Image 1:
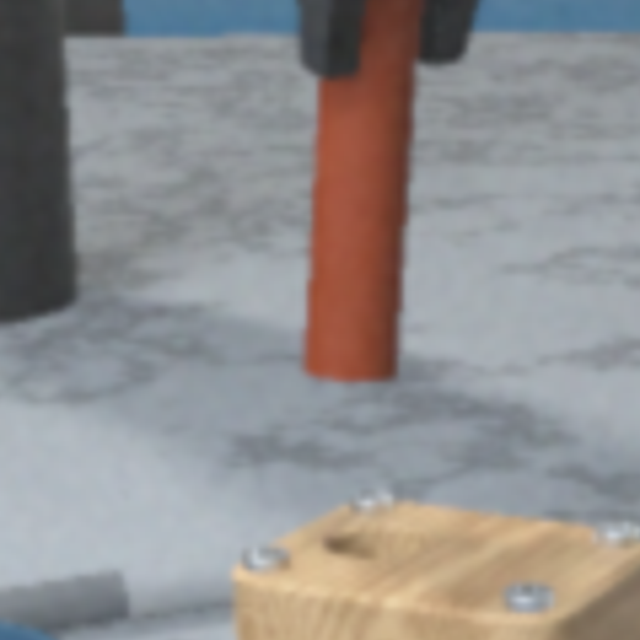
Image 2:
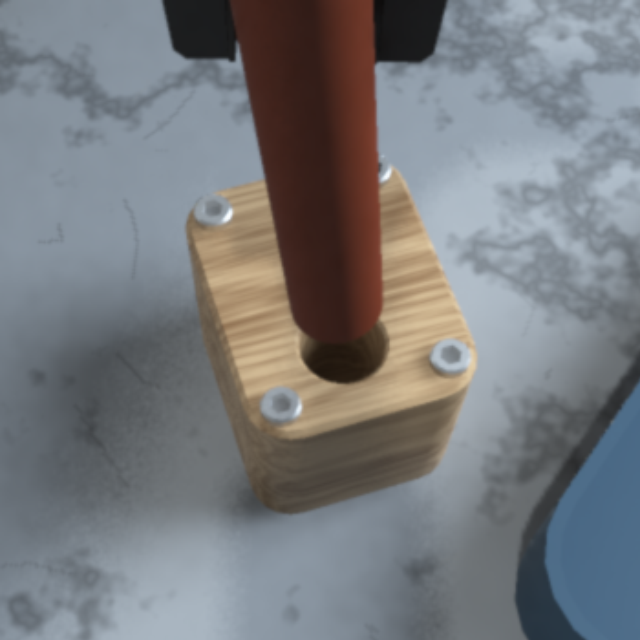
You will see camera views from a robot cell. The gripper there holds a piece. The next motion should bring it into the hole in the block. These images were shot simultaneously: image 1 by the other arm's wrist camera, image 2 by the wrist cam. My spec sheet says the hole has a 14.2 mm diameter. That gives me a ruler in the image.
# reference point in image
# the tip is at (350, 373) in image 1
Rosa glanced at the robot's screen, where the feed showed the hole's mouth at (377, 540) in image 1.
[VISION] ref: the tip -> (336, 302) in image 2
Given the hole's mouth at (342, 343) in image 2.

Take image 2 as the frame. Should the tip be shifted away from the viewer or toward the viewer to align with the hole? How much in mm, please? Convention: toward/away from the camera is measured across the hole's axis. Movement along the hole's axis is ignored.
Away, 6.8 mm
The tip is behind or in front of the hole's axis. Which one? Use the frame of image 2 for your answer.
In front
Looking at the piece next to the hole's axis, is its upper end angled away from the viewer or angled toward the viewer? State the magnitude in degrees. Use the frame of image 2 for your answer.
0°
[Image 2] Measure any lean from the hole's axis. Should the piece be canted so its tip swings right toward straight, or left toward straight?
Left
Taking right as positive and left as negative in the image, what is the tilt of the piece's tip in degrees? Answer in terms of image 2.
6°
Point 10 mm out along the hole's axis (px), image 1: (375, 470)
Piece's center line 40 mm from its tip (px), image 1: (367, 76)
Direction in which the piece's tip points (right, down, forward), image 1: [-0.07, 0.98, 0.21]
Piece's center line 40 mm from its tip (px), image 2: (310, 76)
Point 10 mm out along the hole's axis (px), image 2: (345, 309)
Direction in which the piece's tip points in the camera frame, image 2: [0.11, 0.33, 0.94]
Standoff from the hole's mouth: 22.0 mm
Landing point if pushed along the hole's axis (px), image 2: (330, 379)
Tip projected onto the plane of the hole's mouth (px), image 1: (355, 528)
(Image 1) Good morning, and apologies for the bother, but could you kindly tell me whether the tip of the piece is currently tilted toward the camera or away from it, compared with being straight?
Toward
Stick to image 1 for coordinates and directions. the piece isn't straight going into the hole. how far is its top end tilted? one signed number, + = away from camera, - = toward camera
+4°
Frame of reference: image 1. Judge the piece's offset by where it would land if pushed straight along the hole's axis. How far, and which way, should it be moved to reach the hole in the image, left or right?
3.0 mm right
